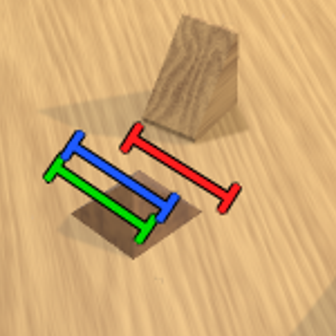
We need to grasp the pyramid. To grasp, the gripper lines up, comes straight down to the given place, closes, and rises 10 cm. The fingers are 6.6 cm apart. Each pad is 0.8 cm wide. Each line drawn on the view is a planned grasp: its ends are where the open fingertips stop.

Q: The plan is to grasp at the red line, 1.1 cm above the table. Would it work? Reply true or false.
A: false
